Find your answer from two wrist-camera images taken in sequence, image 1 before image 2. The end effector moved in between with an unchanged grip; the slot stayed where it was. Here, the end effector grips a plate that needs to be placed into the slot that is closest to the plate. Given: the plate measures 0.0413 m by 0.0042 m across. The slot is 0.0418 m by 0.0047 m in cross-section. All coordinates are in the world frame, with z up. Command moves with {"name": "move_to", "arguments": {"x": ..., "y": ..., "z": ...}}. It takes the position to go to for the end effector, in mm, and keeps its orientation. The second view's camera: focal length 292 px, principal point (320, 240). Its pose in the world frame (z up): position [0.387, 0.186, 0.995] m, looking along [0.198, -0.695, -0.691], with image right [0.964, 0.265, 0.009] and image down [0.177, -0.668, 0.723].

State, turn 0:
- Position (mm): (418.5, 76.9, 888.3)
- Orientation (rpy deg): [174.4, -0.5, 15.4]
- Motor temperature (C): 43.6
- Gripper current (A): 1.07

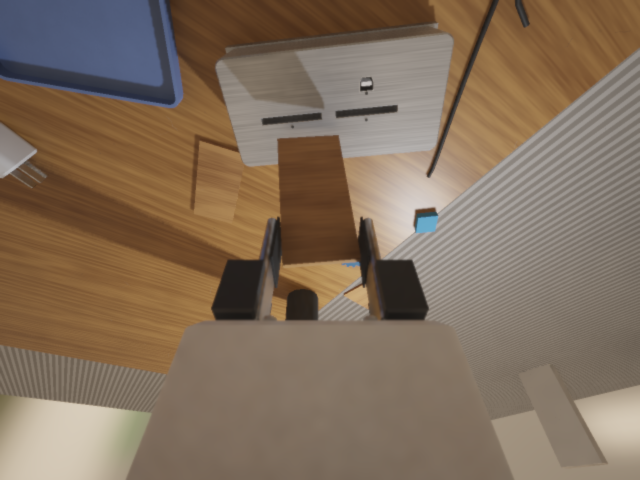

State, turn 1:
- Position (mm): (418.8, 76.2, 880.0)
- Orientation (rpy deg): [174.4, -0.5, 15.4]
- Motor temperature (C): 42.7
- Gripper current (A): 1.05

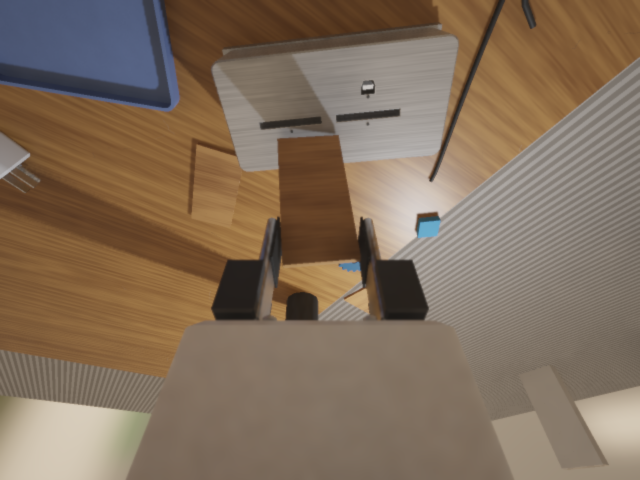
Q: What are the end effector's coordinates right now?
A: (418.8, 76.2, 880.0)
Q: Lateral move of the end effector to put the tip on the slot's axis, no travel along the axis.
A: {"name": "move_to", "arguments": {"x": 405.2, "y": 81.5, "z": 879.0}}
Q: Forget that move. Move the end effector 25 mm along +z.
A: {"name": "move_to", "arguments": {"x": 418.8, "y": 76.2, "z": 905.0}}
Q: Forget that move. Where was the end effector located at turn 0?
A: (418.5, 76.9, 888.3)
